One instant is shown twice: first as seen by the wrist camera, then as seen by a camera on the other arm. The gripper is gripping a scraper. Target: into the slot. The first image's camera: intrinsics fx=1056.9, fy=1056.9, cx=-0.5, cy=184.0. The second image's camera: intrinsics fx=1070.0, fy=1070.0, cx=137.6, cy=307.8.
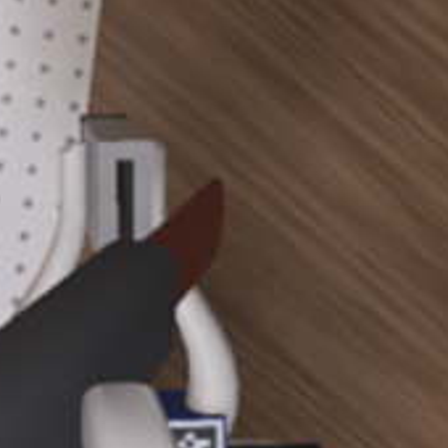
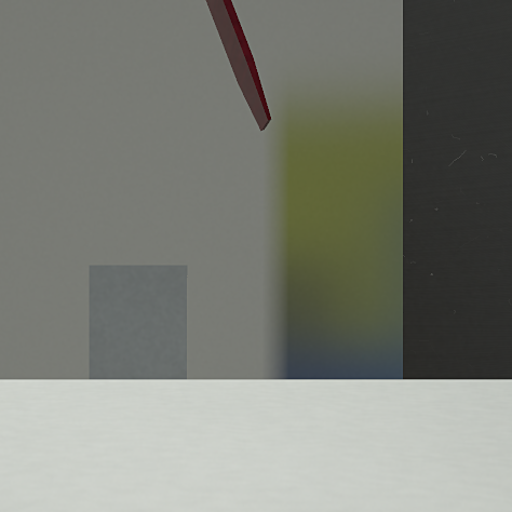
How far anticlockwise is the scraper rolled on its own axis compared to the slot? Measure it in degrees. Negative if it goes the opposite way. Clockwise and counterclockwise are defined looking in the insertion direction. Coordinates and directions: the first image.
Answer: -1
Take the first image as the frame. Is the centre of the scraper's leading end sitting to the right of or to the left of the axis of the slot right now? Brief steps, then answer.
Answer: Leading end at [222, 210], slot at [125, 202]
Gap along the axis ≈ 19.6 mm
Pushed straight in, it lands at [204, 192]
Its miss has a component of 78.6 px to the right
Scale that way ≈ 4.42 px/mm
Offset = 78.6 / 4.42 = 17.8 mm
=> Right
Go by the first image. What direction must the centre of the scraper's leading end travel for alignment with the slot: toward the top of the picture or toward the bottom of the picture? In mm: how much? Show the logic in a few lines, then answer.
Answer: Leading end at [222, 210], slot at [125, 202]
Gap along the axis ≈ 19.6 mm
Pushed straight in, it lands at [204, 192]
Its miss has a component of 9.3 px toward the top of the picture
Scale that way ≈ 4.34 px/mm
Offset = 9.3 / 4.34 = 2.1 mm
=> 2.1 mm down
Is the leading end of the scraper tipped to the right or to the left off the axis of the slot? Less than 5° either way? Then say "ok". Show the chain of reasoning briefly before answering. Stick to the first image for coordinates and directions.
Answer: Leading end at [222, 210]
50 mm back along its center line: [171, 264]
If it were straight, that would be at [286, 272]
The difference has a component of 111.2 px to the left
At about 6.14 px/mm, that's 111.2 / 6.14 = 18.1 mm
Its rear end leans asin(18.1 / 50) = 21° that way, so its leading end points to the right
=> Right
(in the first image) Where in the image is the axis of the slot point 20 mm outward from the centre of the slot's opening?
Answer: [136, 220]
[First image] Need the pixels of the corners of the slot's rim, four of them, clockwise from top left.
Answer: [116, 160], [134, 159], [134, 243], [116, 244]
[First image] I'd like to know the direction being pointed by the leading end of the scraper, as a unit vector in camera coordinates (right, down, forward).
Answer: [0.36, -0.16, 0.92]
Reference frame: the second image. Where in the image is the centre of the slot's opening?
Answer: [138, 265]
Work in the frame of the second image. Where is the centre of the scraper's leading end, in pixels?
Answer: [266, 125]
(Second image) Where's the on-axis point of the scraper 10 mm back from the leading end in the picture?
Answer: [240, 58]
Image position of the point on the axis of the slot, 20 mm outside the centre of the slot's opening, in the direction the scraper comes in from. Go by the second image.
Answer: [138, 120]
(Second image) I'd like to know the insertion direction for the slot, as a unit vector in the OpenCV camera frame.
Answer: [0.00, 1.00, 0.04]
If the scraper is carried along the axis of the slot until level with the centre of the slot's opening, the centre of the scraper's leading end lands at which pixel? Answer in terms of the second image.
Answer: [265, 265]
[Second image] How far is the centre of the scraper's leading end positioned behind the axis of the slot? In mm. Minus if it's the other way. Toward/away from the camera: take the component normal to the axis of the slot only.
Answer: 2.8
